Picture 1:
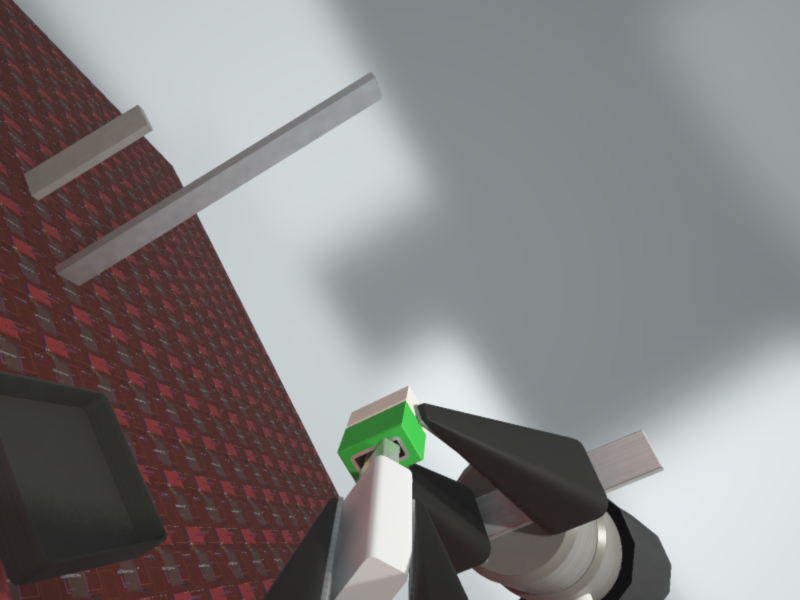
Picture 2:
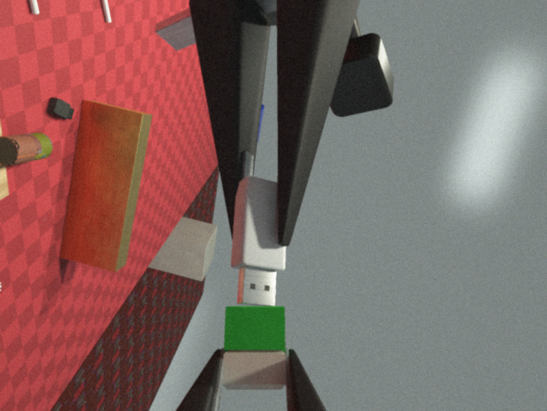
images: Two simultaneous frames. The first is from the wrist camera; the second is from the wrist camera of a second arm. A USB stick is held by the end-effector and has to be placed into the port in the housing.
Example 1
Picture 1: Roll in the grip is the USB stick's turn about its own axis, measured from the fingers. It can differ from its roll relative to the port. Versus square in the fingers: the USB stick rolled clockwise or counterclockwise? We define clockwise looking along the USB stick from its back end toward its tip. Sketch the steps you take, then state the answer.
Across its tip, its midline runs from (371, 454) to (386, 463)
Square in the fingers, that would run from (370, 458) to (388, 459)
So it's rolled about 31° clockwise
Final answer: clockwise
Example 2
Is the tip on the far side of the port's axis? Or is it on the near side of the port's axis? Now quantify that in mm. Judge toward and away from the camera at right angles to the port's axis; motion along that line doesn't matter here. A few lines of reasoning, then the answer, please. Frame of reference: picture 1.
Picture 1: tip at (379, 459), port at (379, 456)
Picture 2: tip at (256, 305), port at (255, 309)
Let g be the gap along the axis, d the offset away from picture 1's camera, and s the offset to the right in picture 1
s ≈ 0.0 mm
In picture 1 it looks 0.5 mm out along the axis: 0.52 g + 0.86 d = 0.5
In picture 2 it looks 1.2 mm out along the axis: 0.98 g + 0.13 d + 0.12 s = 1.2
Solving: g = 1.2 mm, d = -0.2 mm
Final answer: 0.2 mm to the near side
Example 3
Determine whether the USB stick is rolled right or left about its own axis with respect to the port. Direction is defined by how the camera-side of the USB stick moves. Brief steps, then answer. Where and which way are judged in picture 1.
Across its tip, its midline runs from (371, 454) to (386, 463)
Matched to the port, that would run from (374, 452) to (383, 465)
So it's rolled about 28° left
Final answer: left
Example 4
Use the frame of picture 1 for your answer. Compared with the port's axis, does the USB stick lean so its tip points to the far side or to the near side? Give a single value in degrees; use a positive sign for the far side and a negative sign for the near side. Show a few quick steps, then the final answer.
Tip at (379, 459)
30 mm back along its center line: (371, 543)
If it were straight, that would be at (361, 537)
The difference has a component of 3.7 px to the far side
At about 4.23 px/mm, that's 3.7 / 4.23 = 0.9 mm
Its back end leans asin(0.9 / 30) = 2° that way, so its tip points to the near side
Final answer: -2
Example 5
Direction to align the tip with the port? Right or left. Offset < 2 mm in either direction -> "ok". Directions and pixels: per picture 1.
ok
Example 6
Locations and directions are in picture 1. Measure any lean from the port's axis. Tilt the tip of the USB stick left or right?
Right
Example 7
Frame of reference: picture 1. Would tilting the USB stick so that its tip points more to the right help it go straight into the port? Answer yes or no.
yes
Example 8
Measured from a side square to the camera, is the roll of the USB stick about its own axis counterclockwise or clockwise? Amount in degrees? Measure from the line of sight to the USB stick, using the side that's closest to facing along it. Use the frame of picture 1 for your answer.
28 degrees clockwise
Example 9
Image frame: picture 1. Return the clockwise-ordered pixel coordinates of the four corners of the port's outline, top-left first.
(353, 458), (396, 439), (406, 455), (363, 474)
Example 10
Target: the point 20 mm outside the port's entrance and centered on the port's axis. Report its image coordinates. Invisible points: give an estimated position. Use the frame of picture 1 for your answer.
(368, 504)
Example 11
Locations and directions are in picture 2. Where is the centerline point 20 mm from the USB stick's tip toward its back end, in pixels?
(259, 246)
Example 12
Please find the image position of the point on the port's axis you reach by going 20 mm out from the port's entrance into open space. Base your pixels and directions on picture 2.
(256, 250)
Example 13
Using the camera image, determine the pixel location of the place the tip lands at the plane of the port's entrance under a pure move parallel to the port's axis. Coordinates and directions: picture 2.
(255, 309)
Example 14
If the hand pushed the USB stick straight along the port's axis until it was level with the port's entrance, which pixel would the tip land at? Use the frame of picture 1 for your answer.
(379, 456)
